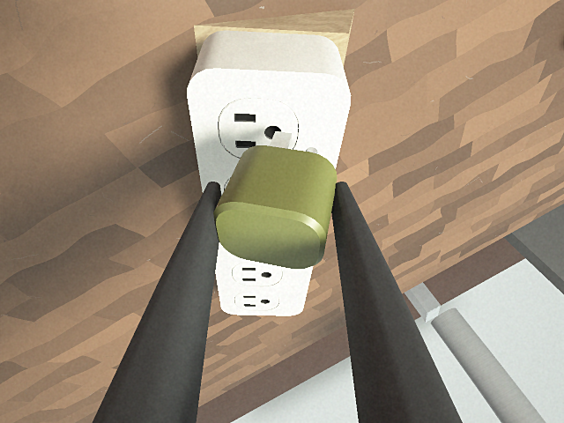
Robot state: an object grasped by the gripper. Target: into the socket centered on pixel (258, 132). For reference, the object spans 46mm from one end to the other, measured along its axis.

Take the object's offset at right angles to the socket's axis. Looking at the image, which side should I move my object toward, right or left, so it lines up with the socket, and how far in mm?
Left, 15.0 mm
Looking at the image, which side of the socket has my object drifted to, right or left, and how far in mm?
Right, 15.0 mm
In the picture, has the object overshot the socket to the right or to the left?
It has overshot to the right.
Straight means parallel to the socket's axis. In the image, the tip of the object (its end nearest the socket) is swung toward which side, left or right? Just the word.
right
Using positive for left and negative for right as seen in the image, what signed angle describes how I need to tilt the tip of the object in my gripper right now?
13°
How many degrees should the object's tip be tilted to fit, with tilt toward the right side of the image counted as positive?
-13°
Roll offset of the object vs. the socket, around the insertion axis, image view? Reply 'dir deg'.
ccw 3
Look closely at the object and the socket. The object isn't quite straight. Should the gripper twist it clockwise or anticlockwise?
clockwise
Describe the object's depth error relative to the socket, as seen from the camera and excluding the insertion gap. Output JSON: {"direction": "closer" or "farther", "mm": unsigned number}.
{"direction": "farther", "mm": 0.9}
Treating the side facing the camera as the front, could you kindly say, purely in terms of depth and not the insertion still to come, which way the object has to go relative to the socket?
Toward the front
